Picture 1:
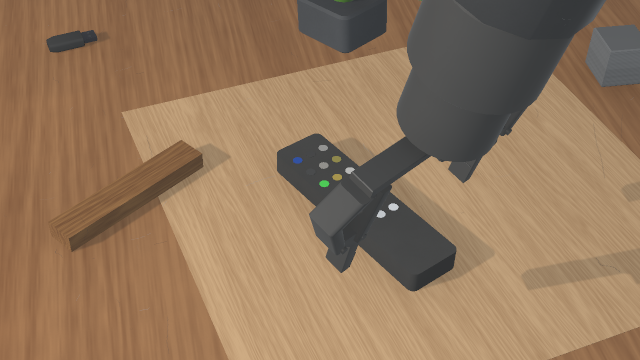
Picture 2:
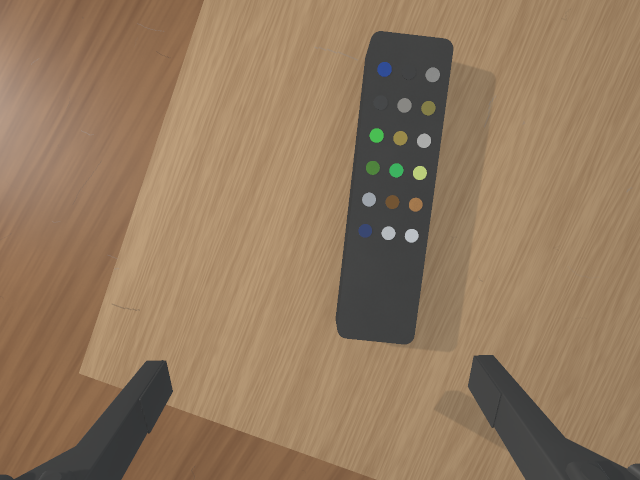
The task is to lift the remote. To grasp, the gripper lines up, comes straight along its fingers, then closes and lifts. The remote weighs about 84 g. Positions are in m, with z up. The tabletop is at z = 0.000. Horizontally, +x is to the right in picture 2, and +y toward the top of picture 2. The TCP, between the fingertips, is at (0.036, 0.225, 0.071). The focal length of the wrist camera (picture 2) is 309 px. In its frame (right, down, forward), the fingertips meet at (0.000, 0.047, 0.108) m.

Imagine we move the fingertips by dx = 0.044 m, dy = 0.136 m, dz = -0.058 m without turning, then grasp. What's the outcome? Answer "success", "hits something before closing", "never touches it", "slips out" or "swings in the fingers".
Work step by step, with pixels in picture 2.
Open fingertips: (303, 53) and (512, 51)
Their height above the table: 0.013 m
Way in: clear.
The fingers overlap it by 0.005 m from their tips.
Width at the pads: 0.041 m
Once gripped, the pads press on it head-on.
Weight: about 84 g
Center of mass: (389, 195)
The pads can hold that.
Answer: success
